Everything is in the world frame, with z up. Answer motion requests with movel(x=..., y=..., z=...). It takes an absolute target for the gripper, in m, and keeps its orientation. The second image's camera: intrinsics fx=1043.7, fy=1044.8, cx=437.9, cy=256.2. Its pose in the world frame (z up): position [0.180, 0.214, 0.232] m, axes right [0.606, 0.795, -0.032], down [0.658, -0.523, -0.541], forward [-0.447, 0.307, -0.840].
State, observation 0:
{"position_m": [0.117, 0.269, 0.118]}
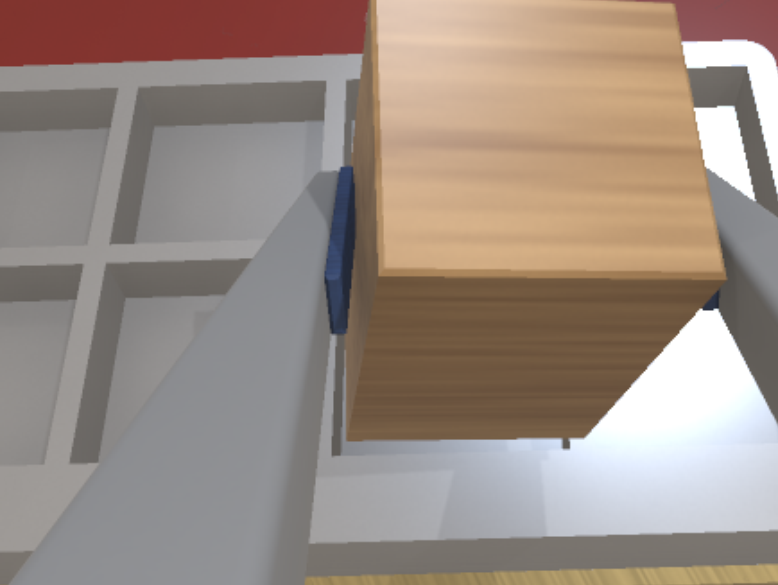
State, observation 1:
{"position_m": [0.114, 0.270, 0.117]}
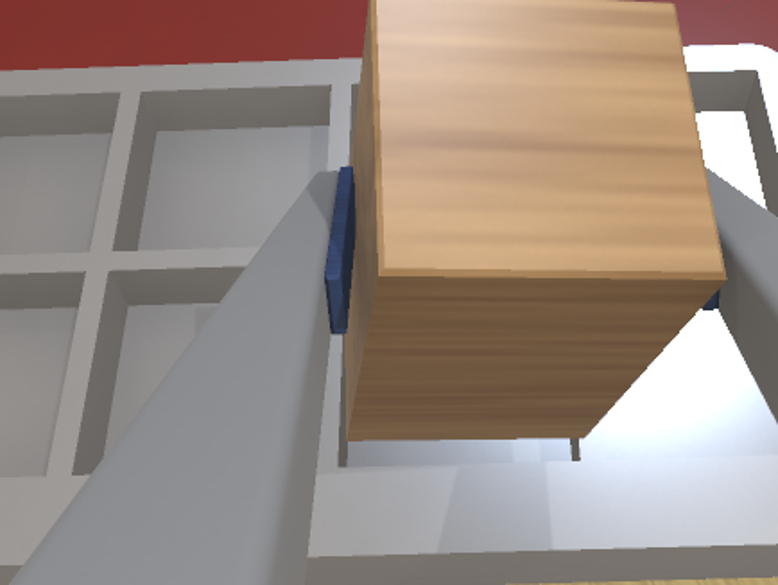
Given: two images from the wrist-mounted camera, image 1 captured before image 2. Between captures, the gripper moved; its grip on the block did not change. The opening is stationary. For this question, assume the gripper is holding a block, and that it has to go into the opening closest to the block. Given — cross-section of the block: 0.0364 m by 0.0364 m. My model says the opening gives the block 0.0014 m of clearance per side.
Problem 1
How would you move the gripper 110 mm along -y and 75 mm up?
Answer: movel(x=0.114, y=0.160, z=0.192)

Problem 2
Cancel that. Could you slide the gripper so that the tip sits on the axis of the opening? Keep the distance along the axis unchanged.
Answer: movel(x=0.111, y=0.271, z=0.117)

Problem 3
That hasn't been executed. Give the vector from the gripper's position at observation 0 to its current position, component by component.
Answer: [-0.003, 0.001, -0.001]
